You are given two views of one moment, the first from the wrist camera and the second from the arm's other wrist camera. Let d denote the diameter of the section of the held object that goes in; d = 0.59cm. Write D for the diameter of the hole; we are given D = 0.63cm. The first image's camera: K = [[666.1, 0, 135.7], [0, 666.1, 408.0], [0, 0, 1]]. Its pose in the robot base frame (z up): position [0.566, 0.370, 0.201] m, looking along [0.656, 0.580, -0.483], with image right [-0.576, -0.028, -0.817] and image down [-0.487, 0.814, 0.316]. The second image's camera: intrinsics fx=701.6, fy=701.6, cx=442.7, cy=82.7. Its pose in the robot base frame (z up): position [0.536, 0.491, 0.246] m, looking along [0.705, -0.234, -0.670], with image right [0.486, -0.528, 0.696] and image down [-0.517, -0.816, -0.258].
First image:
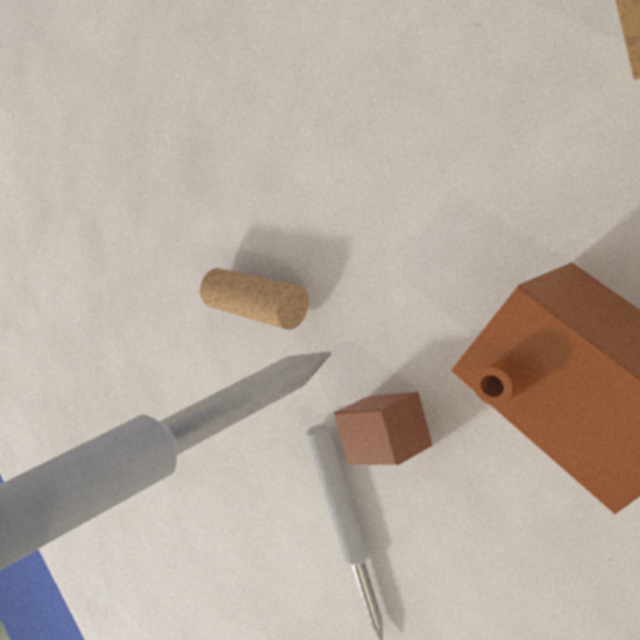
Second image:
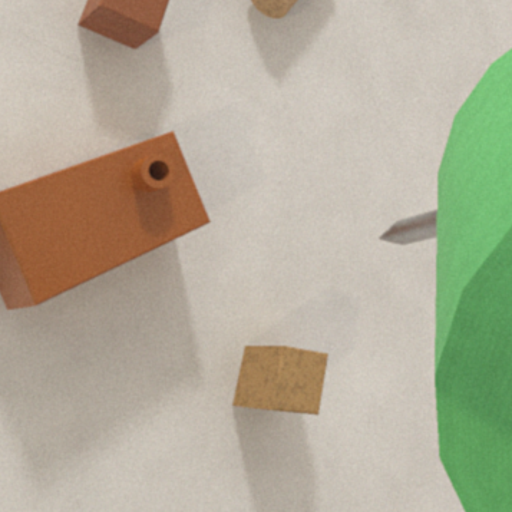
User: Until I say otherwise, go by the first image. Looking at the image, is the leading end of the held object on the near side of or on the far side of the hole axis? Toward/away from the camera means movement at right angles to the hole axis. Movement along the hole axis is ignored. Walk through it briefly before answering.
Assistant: The first image: tip at x=329, y=353, hole at x=492, y=386
The second image: tip at x=380, y=238, hole at x=158, y=170
Let g be the gap along the axis, d the offset away from the first image's camera, and s the offset downward in the first image
s ≈ -21.0 mm
In the first image it looks 18.7 mm out along the axis: 0.57 g + 0.82 d + 0.07 s = 18.7
In the second image it looks 35.3 mm across the axis (down is positive): -0.91 d - 0.41 s = 35.3
Solving: g = 77.6 mm, d = -29.3 mm
Final answer: Near side

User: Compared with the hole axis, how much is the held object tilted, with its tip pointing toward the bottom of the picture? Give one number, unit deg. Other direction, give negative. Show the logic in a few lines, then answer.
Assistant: Tip at x=329, y=353
50 mm back along its center line: x=94, y=476
If it were straight, that would be at x=88, y=451
The difference has a component of 24.0 px toward the bottom of the picture
At about 7.03 px/mm, that's 24.0 / 7.03 = 3.4 mm
Its tail end leans asin(3.4 / 50) = 4° that way, so its tip points toward the top of the picture
Final answer: -4

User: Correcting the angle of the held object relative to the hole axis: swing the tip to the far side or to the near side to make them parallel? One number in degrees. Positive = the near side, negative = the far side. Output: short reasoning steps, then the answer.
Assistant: If it were straight, the held object would be seen about 44° from end-on
It's seen about 47° from end-on
Its tail end leans 47 - 44 = 3° to the far side, so its tip points to the near side
Final answer: -3

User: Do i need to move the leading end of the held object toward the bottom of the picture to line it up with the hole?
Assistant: Yes
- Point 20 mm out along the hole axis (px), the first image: x=447, y=410
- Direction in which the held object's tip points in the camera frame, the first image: [0.80, -0.39, 0.45]
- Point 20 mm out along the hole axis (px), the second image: x=188, y=158
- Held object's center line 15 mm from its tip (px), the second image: x=418, y=228
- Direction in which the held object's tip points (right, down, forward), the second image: [-0.64, 0.31, 0.70]
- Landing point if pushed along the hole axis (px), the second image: x=224, y=265
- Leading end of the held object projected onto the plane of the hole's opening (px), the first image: x=553, y=262
